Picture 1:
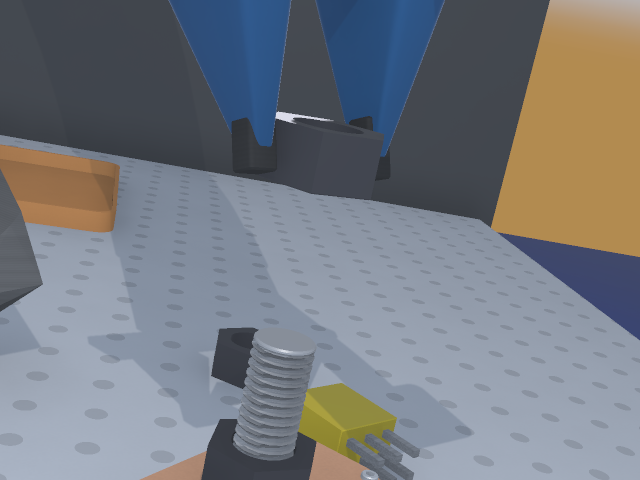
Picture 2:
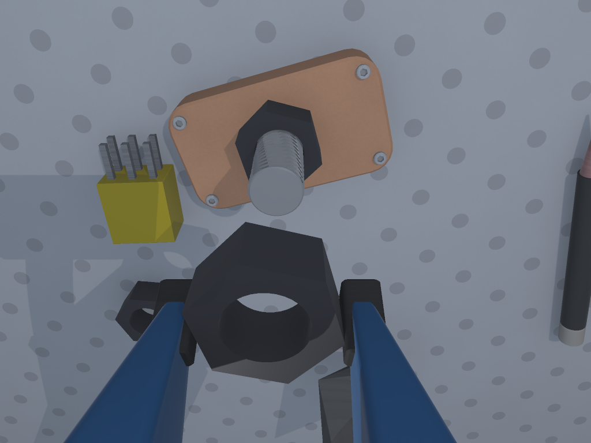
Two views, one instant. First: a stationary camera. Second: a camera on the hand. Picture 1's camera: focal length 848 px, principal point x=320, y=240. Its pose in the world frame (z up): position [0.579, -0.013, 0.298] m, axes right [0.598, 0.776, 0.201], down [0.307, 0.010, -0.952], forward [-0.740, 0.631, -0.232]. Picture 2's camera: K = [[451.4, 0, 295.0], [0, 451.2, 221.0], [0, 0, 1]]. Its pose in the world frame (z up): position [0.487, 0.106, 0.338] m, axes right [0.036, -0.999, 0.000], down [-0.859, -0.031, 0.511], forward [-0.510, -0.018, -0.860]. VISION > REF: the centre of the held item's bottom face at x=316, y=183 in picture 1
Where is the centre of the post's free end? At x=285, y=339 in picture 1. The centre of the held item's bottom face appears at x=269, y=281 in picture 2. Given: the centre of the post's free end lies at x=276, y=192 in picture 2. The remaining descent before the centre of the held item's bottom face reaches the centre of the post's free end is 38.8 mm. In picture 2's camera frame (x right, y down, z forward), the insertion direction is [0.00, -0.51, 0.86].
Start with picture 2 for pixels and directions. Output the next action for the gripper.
It's lined up and straight, so guide it straight on.
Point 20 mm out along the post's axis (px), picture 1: x=301, y=260
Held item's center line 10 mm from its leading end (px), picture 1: x=325, y=141
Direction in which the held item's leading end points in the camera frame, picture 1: [-0.20, 0.95, 0.23]
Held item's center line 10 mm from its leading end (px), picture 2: x=266, y=315
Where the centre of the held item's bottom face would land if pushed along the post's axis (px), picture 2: x=276, y=193
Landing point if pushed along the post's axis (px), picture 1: x=284, y=338
